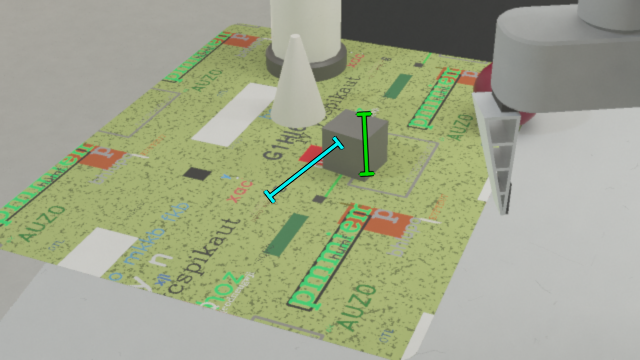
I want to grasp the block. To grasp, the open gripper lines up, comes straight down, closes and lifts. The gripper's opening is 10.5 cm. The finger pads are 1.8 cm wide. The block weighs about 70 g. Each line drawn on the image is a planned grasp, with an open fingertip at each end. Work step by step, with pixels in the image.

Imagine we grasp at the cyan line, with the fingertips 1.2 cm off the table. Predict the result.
Open fingertips: (269, 196) and (338, 143)
Way in: a finger hits the block at (345, 116).
Answer: A finger hits the block on the way in.
